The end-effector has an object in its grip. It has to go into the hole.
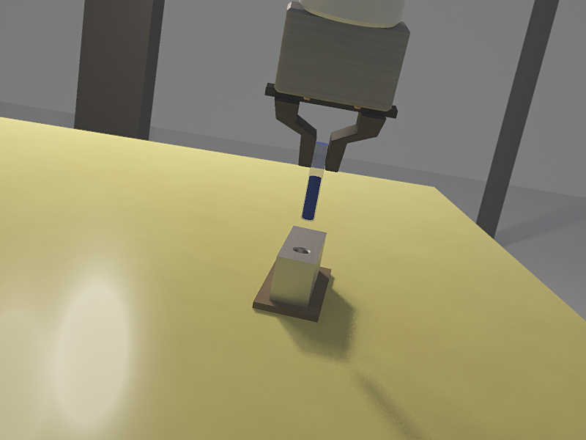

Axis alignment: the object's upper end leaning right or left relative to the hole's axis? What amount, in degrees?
0°

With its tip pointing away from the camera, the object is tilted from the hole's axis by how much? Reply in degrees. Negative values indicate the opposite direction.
0

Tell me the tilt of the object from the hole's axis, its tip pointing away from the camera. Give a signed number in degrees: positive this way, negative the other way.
0

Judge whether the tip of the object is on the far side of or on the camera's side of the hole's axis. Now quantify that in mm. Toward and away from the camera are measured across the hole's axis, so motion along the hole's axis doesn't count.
Can't tell exactly from this view: somewhere between 7.0 mm to the camera's side and 4.0 mm to the far side. A closer look or another angle would help.
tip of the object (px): (307, 219)
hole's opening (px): (301, 250)
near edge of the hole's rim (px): (301, 252)
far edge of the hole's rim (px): (301, 247)
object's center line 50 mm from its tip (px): (320, 152)
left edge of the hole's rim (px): (293, 248)
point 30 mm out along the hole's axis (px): (308, 211)
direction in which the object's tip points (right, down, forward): [-0.17, 0.95, 0.27]
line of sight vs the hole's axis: 72°
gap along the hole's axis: 24.1 mm
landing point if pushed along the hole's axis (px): (301, 250)
